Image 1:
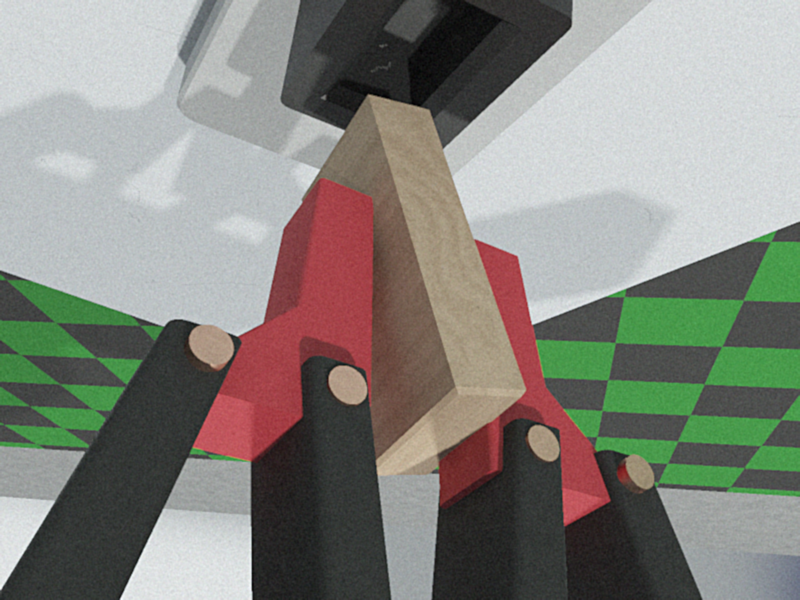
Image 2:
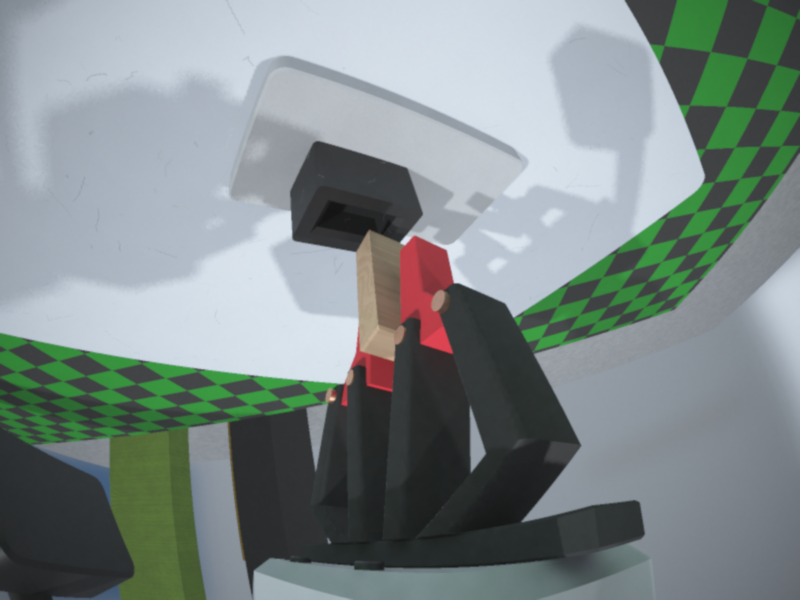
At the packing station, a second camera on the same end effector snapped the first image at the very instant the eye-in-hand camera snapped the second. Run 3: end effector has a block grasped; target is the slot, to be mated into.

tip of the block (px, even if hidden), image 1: (361, 153)
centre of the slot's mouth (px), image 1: (414, 65)
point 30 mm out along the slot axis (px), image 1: (392, 251)
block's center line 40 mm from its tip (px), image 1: (428, 391)
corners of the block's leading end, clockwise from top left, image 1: (369, 95), (422, 108), (355, 202), (305, 193)
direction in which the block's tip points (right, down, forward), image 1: [-0.23, -0.83, 0.52]
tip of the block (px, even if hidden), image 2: (391, 252)
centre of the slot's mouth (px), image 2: (357, 225)
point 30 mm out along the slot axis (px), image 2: (372, 299)
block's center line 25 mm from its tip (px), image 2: (399, 298)
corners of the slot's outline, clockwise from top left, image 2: (331, 205), (397, 221), (380, 243), (317, 230)
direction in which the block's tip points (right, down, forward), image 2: [-0.11, -0.64, 0.76]
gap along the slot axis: 0.0083 m
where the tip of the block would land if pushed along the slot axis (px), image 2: (386, 234)
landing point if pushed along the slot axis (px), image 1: (368, 108)
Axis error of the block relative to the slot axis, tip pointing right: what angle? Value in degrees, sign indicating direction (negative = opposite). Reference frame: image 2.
+3.3
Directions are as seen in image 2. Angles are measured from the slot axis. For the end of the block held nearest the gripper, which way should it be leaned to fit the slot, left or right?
right
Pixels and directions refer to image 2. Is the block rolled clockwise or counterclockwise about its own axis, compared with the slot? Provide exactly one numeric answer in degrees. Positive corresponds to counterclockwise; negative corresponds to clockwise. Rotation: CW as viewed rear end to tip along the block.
-1.8
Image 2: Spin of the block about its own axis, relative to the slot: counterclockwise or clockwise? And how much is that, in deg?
clockwise, 1.8°
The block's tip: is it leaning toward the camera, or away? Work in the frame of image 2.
away
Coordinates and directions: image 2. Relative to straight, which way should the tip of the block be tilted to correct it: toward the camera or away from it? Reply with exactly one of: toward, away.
toward
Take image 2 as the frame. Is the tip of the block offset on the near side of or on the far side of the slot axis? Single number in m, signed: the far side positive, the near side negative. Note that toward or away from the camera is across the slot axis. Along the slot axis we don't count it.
+0.0081
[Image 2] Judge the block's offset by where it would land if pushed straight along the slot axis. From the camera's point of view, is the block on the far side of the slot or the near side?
The far side
